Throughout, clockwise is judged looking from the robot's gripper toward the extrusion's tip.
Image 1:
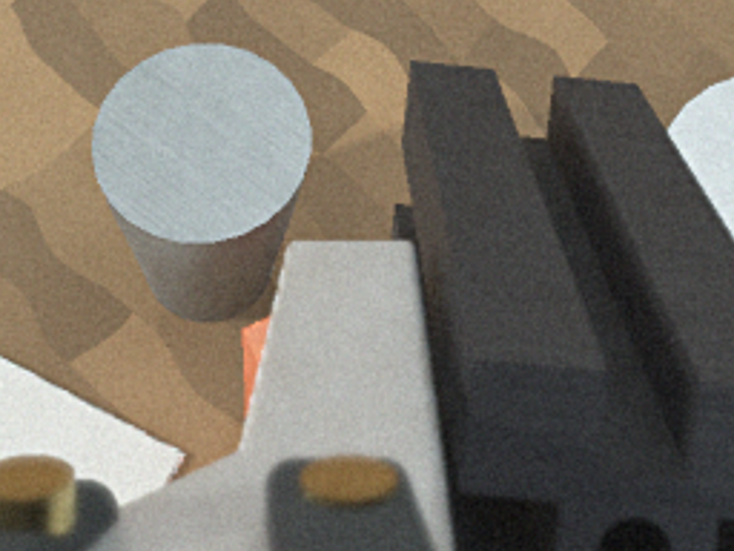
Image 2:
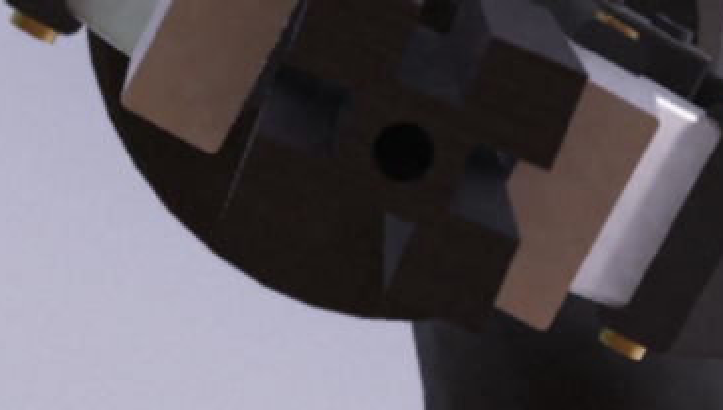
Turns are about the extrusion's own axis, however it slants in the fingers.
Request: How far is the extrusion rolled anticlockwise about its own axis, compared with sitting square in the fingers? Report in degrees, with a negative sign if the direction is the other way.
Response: -6
